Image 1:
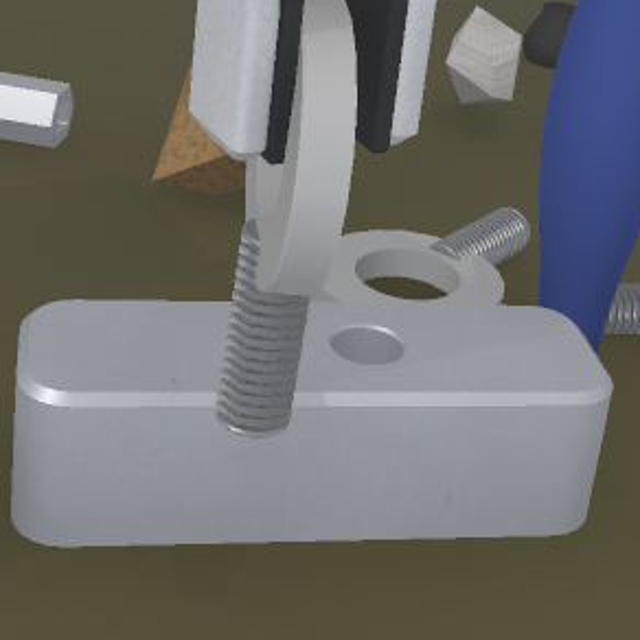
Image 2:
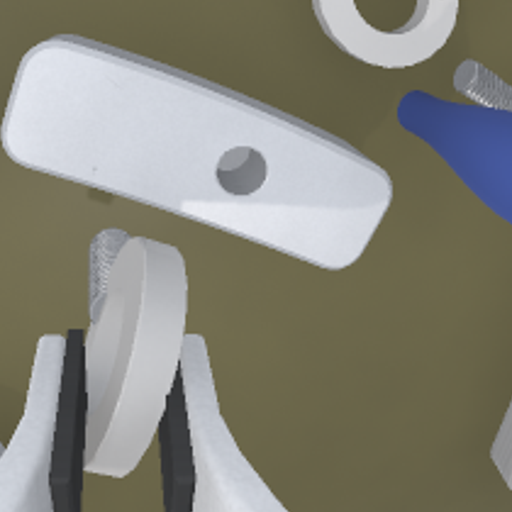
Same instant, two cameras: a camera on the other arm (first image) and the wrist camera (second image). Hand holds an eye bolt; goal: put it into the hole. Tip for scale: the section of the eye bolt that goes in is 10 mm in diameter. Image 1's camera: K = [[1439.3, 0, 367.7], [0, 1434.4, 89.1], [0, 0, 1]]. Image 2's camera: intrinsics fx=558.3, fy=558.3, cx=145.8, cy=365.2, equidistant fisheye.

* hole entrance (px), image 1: (367, 343)
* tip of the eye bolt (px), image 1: (252, 417)
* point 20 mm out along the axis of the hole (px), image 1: (384, 222)
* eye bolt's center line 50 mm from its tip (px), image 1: (309, 53)
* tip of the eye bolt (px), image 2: (112, 248)
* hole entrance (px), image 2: (242, 172)
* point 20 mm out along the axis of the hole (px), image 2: (263, 205)
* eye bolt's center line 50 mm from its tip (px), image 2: (124, 403)
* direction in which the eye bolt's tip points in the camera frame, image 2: [-0.08, -0.61, 0.79]
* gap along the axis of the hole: 4 mm
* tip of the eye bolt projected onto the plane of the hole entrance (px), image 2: (112, 241)
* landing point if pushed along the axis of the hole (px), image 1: (249, 441)
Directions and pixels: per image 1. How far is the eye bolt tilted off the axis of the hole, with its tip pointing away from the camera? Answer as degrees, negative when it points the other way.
-1.2
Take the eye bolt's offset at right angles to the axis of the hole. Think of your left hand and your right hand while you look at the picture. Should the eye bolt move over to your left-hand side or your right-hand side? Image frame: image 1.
It should move over to the right-hand side.
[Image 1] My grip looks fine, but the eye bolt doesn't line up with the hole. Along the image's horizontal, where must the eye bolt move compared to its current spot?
To the right of it.
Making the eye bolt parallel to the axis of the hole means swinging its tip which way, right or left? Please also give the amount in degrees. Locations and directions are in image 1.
right, 2.5 deg
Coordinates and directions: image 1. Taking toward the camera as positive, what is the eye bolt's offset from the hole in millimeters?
28 mm
